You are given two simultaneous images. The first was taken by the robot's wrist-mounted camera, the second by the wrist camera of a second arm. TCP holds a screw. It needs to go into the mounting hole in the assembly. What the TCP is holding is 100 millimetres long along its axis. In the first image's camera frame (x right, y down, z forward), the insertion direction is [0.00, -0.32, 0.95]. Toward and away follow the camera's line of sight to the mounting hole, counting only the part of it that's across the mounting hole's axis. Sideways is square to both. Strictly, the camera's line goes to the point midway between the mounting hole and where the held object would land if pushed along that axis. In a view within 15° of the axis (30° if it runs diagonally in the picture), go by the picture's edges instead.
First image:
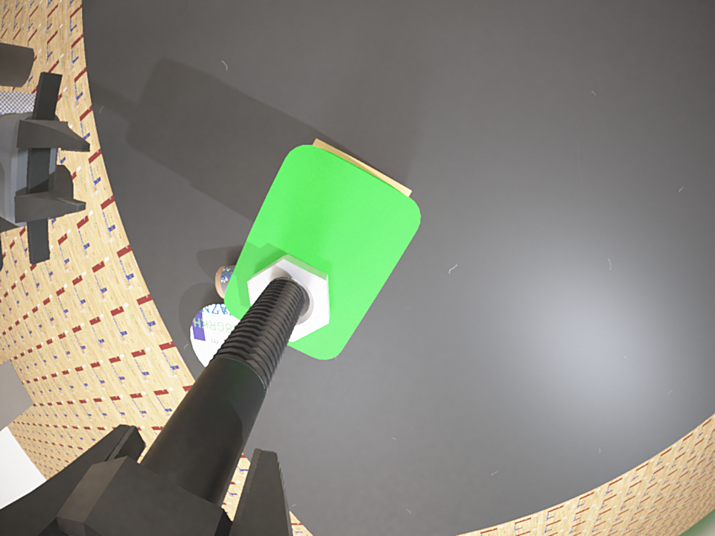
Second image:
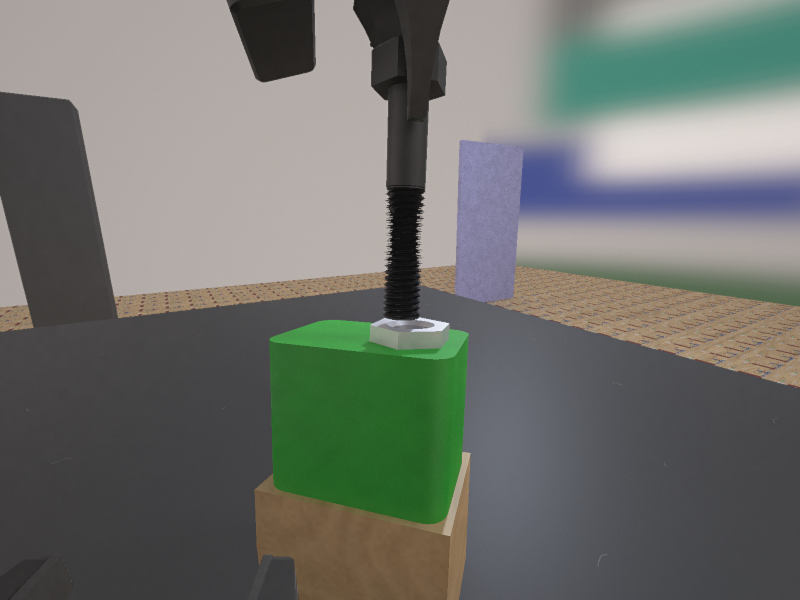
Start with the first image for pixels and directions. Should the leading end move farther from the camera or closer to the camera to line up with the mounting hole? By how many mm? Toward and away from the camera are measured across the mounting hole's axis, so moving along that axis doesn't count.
farther, 3.5 mm
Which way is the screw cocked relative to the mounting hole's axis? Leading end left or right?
right
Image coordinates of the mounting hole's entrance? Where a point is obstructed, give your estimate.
[287, 302]
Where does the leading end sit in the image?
[285, 296]
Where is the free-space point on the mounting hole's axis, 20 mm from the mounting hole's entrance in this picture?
[276, 328]
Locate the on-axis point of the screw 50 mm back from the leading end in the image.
[236, 380]
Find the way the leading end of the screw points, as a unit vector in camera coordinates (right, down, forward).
[0.04, -0.32, 0.95]
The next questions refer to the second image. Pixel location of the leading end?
[401, 316]
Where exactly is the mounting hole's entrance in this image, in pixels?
[410, 324]
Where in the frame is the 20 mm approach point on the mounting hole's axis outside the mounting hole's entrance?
[412, 276]
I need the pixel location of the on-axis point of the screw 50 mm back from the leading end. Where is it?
[405, 192]
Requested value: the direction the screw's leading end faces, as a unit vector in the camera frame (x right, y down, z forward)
[-0.03, 0.98, 0.19]
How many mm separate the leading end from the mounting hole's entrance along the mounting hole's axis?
3.2 mm
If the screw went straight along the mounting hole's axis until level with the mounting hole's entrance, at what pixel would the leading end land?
[401, 324]
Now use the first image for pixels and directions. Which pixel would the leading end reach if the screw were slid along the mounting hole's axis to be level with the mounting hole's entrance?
[286, 293]
